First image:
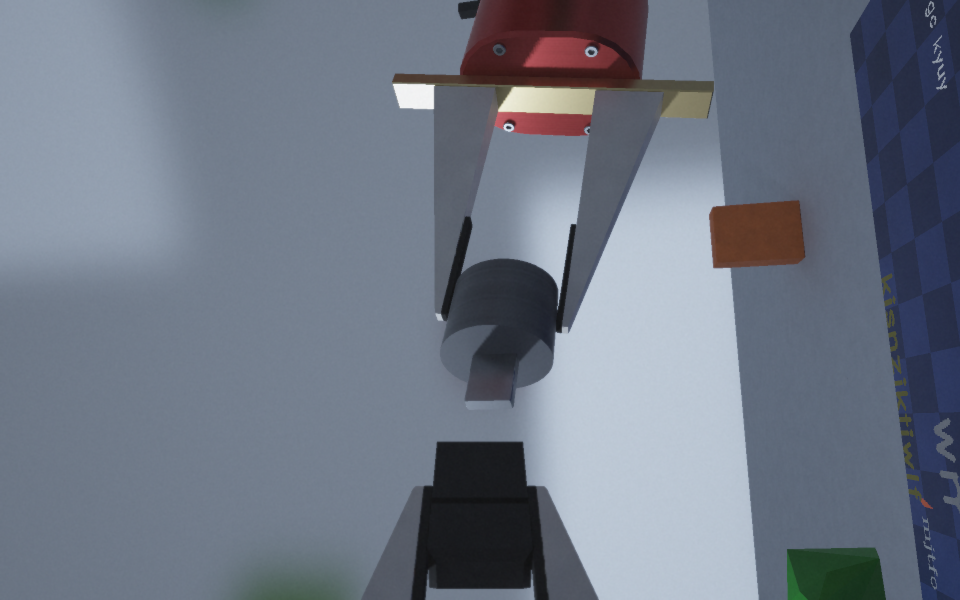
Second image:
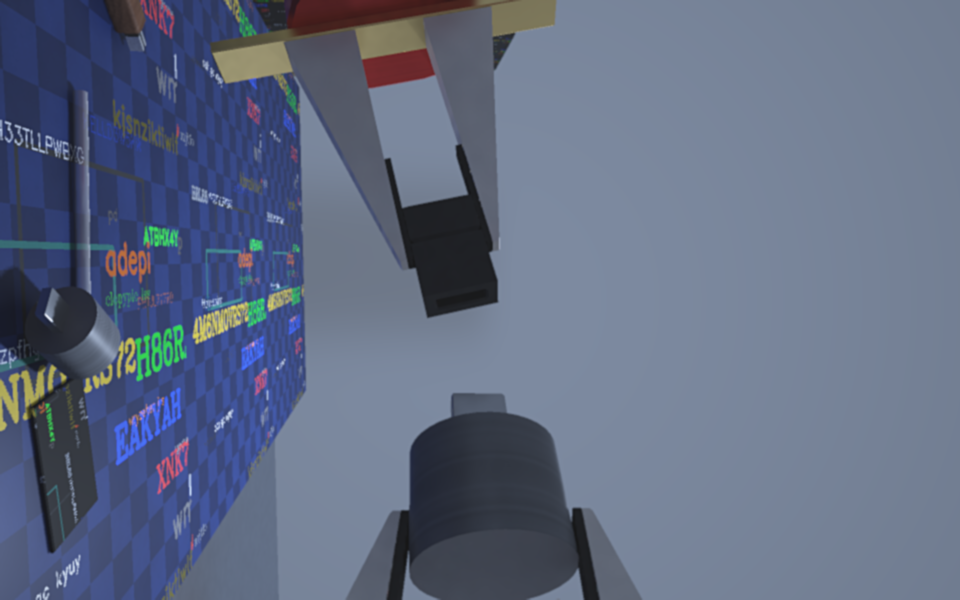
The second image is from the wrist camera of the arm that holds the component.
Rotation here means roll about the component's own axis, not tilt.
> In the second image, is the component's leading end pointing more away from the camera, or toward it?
away

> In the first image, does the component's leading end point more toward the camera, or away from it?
toward

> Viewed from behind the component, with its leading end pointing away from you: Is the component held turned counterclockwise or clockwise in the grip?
clockwise
